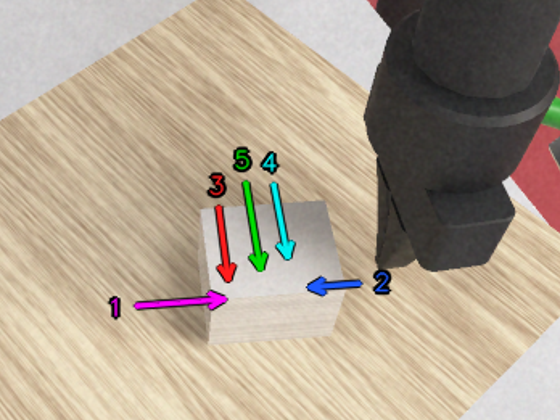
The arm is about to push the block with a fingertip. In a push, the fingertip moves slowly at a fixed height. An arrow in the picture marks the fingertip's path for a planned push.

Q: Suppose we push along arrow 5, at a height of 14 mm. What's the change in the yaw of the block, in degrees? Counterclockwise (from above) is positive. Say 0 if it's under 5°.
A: 0
